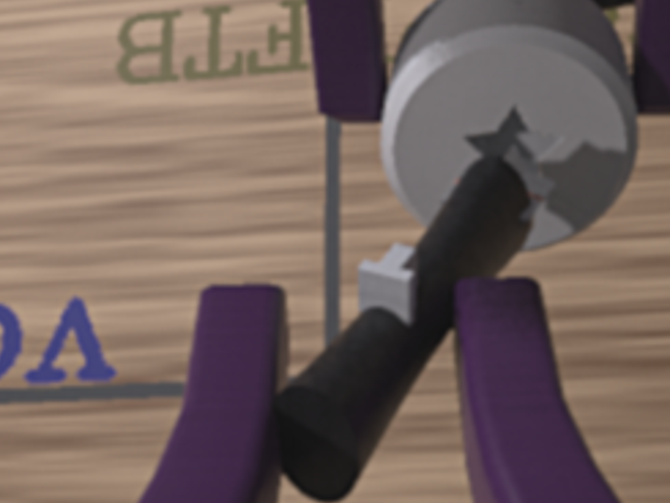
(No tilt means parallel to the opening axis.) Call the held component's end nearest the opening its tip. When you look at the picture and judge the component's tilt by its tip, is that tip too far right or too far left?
The tip is too far right.
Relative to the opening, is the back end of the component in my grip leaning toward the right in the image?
No
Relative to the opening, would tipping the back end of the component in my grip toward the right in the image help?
Yes
